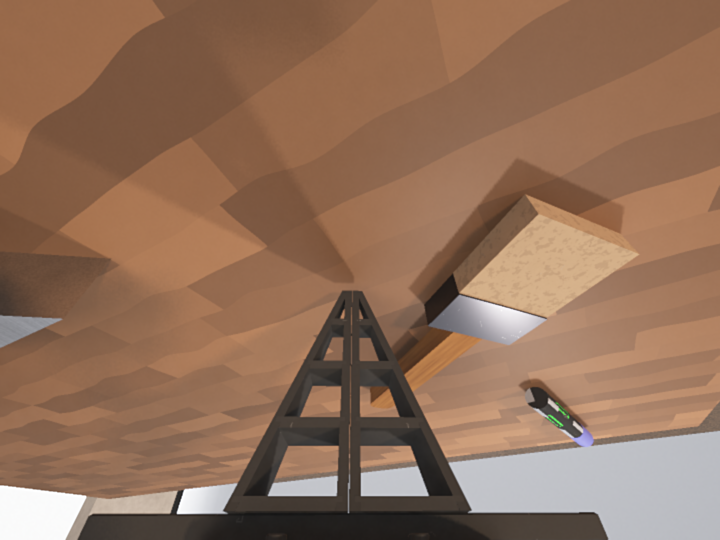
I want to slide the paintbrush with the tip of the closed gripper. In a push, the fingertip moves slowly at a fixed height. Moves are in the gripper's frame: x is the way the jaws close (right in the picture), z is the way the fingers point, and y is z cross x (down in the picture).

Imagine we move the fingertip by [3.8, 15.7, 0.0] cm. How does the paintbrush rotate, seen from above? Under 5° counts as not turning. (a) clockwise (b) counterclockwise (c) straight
b

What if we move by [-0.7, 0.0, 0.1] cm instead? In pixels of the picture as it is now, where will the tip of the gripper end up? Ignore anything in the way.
[337, 293]

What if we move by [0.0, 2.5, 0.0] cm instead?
[351, 323]

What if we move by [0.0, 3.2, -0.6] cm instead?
[351, 341]

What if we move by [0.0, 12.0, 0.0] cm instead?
[350, 393]
